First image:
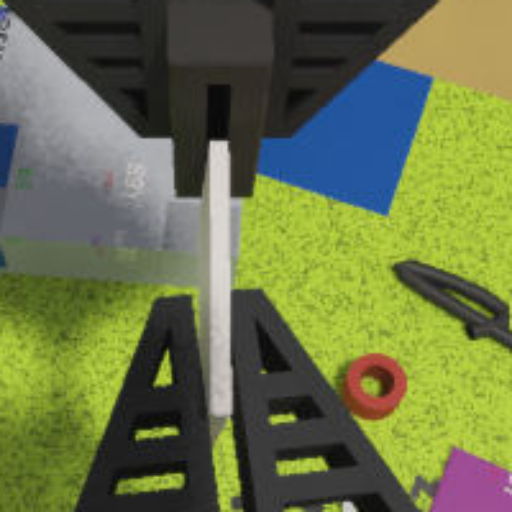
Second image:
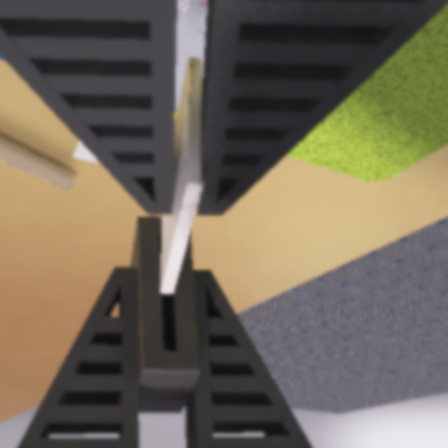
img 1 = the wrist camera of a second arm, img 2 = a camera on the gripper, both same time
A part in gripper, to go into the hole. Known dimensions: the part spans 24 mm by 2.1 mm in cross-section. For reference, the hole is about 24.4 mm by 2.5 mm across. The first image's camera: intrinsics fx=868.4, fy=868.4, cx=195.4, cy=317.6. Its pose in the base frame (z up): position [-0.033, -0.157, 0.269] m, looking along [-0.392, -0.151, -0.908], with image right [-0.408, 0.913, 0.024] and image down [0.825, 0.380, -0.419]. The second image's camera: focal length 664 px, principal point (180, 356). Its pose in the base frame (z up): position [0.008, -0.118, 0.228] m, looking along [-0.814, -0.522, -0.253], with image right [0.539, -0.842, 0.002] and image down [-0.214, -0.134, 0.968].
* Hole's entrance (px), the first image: (216, 142)
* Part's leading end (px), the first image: (211, 185)
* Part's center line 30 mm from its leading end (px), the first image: (212, 416)
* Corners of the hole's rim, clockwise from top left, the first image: (207, 84), (232, 84), (224, 187), (204, 187)
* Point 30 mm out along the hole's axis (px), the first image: (218, 396)
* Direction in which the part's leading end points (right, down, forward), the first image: [0.00, -0.96, 0.29]
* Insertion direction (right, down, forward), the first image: [0.00, -0.96, 0.29]
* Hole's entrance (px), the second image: (167, 289)
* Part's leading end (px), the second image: (167, 237)
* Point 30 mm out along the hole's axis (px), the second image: (193, 189)
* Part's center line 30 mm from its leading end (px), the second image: (192, 127)
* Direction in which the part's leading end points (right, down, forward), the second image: [-0.14, 0.38, 0.91]
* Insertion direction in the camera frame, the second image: [-0.14, 0.38, 0.91]
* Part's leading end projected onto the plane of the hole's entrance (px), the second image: (167, 237)
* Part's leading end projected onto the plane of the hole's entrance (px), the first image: (211, 184)
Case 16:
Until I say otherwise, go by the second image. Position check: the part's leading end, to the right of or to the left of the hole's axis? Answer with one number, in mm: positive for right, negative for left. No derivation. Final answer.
-2.3
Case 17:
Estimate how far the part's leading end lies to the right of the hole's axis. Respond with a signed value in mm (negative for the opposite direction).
-2.3
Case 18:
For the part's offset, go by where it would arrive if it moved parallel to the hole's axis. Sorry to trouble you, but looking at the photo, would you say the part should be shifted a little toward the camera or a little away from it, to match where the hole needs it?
toward
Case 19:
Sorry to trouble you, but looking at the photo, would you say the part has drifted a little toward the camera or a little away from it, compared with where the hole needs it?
away
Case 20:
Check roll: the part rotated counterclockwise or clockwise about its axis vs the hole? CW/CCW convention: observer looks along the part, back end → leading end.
Clockwise
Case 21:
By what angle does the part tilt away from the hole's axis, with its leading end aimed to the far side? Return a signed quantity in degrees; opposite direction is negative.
0
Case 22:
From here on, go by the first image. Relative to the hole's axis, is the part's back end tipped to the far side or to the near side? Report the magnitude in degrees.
0°
